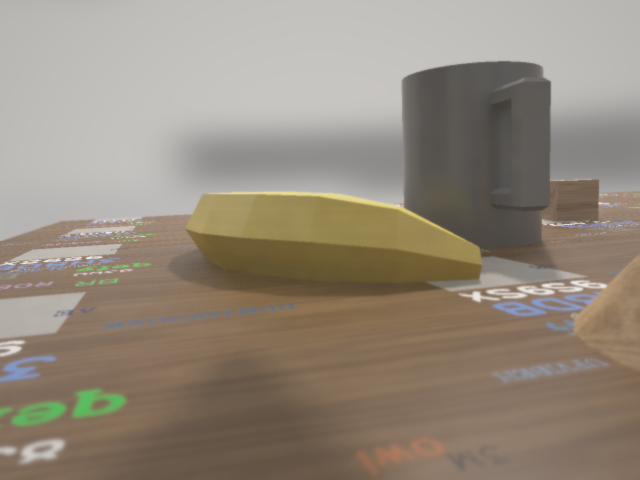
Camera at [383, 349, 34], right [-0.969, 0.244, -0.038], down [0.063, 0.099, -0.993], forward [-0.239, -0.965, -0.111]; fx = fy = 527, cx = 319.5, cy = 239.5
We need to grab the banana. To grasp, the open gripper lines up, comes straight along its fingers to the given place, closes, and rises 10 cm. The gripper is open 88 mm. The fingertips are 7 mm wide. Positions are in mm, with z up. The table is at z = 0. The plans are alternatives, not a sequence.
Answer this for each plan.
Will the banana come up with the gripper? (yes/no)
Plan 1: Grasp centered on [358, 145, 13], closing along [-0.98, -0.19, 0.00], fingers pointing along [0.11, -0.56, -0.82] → yes
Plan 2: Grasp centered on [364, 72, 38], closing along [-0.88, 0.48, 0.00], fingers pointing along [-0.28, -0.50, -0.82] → no
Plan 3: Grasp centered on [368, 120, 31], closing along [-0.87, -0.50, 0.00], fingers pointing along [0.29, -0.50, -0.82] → no
